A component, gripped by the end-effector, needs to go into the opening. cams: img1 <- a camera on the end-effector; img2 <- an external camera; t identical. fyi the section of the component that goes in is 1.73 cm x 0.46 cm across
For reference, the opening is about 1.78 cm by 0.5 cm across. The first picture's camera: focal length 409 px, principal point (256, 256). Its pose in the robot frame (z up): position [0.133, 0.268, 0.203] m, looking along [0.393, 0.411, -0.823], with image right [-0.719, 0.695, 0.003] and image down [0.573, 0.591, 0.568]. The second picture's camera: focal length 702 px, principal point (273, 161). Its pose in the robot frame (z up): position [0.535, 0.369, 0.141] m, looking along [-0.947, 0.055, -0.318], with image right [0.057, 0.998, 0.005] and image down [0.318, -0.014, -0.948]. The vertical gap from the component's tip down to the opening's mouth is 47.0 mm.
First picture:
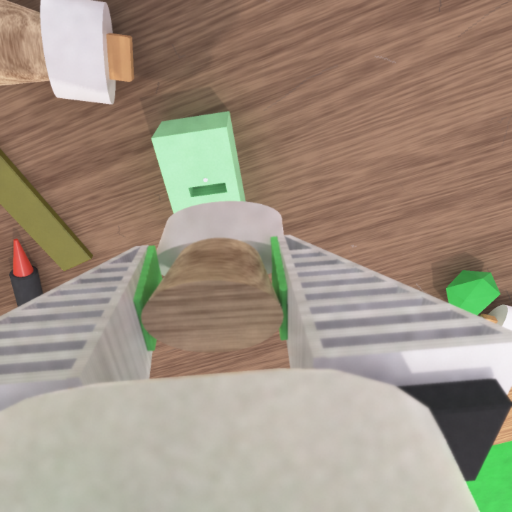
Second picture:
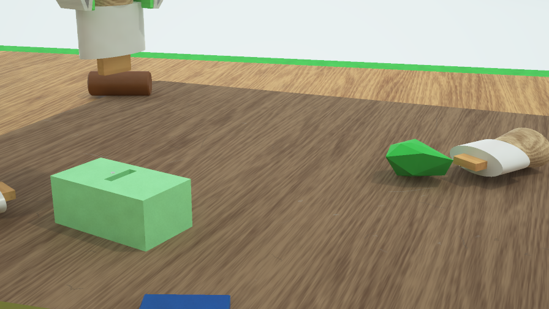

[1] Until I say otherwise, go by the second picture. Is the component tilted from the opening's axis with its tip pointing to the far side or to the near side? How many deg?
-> 0 degrees
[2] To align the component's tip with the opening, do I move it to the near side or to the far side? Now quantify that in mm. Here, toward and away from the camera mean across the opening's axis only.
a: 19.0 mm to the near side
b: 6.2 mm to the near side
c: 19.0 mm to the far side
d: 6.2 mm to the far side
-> a
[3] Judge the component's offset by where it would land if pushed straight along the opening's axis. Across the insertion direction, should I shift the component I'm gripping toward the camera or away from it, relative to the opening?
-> I should shift it toward the camera.
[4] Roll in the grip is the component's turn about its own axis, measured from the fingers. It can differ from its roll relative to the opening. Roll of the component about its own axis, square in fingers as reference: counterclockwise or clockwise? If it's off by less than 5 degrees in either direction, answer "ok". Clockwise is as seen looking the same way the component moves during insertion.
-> ok
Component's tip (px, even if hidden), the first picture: (225, 208)
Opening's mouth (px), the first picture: (207, 190)
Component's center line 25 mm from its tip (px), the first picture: (220, 246)
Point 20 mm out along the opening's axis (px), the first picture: (203, 210)
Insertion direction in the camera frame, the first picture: [0.00, -0.57, 0.82]
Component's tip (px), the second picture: (114, 72)
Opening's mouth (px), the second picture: (120, 175)
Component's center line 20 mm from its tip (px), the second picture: (112, 31)
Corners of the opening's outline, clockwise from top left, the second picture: (103, 179), (129, 169), (137, 170), (111, 181)
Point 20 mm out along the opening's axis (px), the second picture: (118, 135)
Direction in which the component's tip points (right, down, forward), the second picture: [0.00, 0.95, 0.32]
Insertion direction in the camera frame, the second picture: [0.00, 0.95, 0.32]
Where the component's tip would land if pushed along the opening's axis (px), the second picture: (121, 162)
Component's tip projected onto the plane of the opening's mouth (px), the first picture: (231, 159)
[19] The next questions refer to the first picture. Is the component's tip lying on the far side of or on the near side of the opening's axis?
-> Near side
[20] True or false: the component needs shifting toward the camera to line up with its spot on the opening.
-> False
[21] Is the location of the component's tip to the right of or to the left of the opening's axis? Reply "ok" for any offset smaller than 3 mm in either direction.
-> Right
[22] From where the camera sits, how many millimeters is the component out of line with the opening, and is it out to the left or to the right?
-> 8.4 mm, to the right
